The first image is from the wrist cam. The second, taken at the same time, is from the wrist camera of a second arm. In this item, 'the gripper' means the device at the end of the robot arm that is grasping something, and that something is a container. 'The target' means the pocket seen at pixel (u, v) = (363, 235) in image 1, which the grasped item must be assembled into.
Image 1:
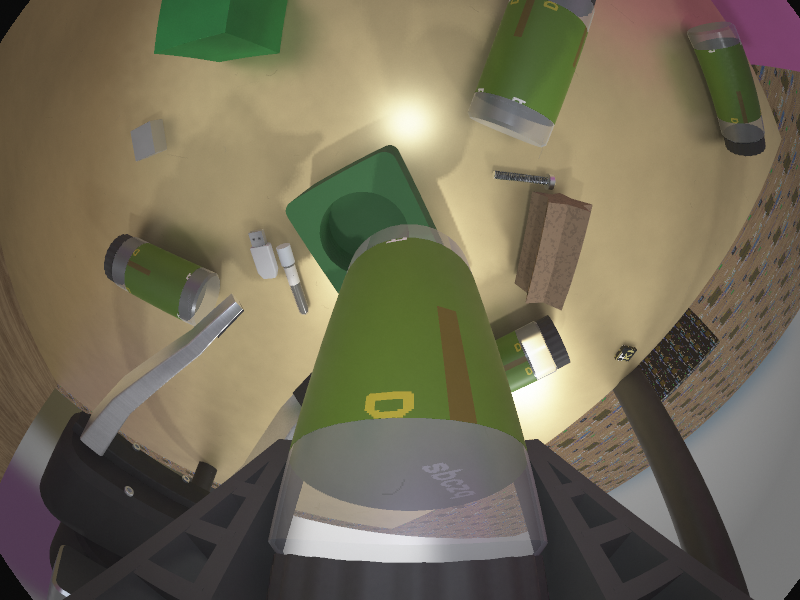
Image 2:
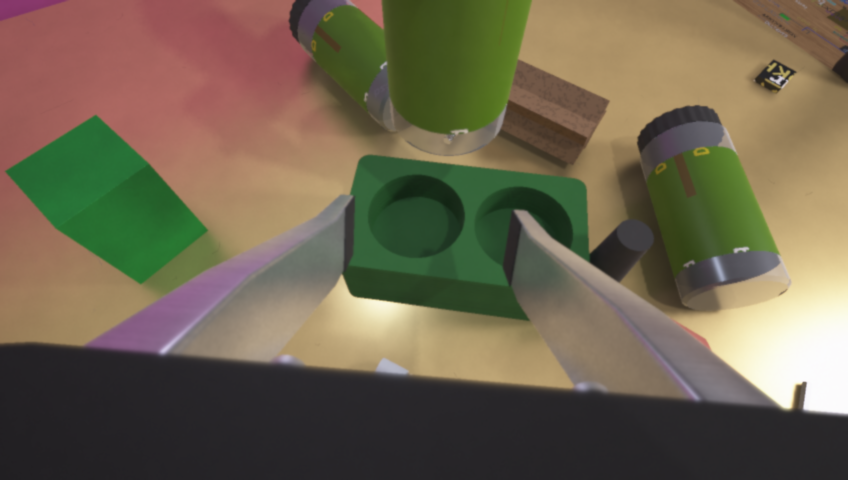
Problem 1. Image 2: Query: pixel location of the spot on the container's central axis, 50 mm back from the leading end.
(455, 5)

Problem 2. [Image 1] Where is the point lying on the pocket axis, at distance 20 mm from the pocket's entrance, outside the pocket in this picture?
(358, 251)

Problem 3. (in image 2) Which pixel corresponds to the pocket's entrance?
(416, 214)

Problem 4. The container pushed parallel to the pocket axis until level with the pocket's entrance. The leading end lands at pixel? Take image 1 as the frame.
(409, 234)

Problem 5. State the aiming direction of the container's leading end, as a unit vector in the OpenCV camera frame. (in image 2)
[0.00, 0.45, 0.89]

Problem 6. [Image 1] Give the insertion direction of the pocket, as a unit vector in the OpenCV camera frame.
[0.00, -0.55, 0.83]

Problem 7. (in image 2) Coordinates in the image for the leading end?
(446, 114)

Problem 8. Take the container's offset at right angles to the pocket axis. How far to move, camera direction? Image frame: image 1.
5.3 mm away from the camera.

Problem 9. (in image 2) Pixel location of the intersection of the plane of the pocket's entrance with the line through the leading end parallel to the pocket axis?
(441, 180)

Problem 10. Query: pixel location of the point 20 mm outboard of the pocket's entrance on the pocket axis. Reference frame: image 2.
(416, 192)

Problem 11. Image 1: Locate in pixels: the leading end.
(409, 280)

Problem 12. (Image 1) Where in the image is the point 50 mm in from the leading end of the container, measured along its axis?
(408, 376)
